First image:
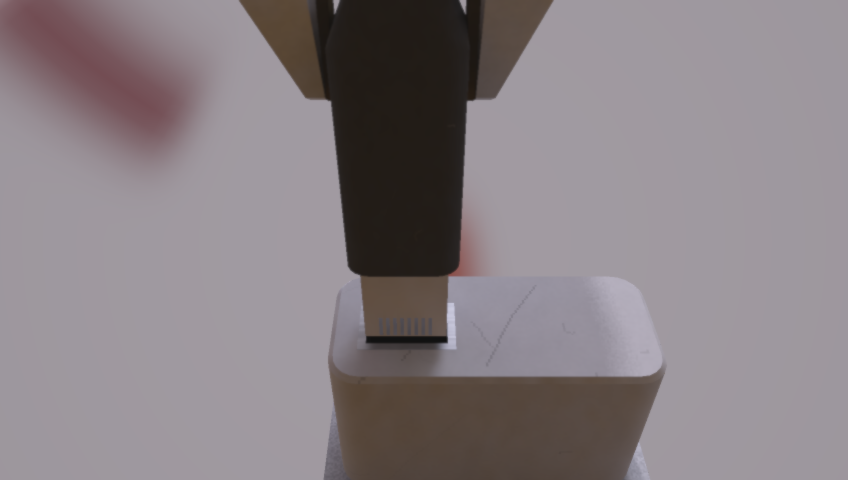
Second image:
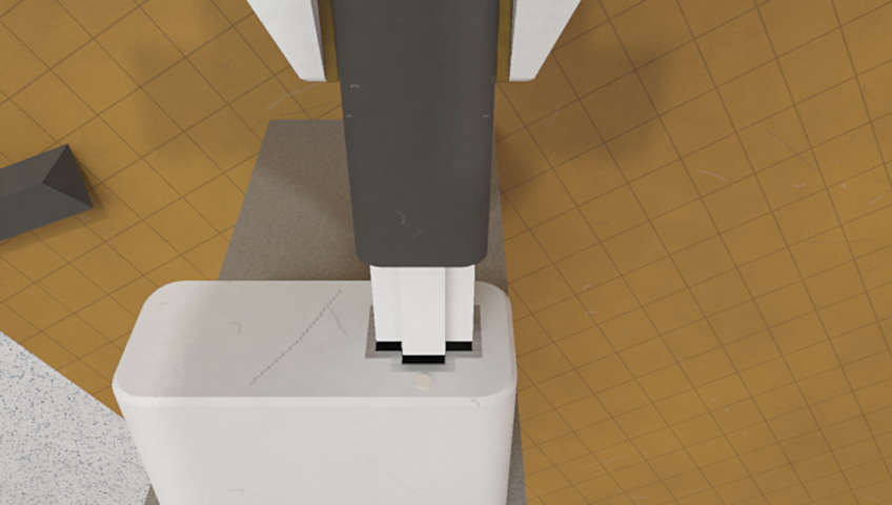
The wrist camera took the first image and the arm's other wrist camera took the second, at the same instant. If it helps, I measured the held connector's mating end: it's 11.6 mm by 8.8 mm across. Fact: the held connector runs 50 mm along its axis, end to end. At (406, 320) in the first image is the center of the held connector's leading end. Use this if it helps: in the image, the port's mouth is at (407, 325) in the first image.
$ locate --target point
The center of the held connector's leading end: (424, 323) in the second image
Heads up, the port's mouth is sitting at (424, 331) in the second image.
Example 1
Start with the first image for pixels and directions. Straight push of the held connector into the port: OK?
Yes. It's lined up and straight, so guide it straight in.
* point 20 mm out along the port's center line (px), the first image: (404, 220)
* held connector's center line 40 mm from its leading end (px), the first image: (399, 65)
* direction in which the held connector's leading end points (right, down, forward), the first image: [0.00, 0.76, 0.64]
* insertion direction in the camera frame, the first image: [0.00, 0.76, 0.65]
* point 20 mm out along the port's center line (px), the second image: (421, 202)
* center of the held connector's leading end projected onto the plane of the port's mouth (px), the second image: (425, 330)
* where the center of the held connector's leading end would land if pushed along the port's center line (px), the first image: (406, 326)
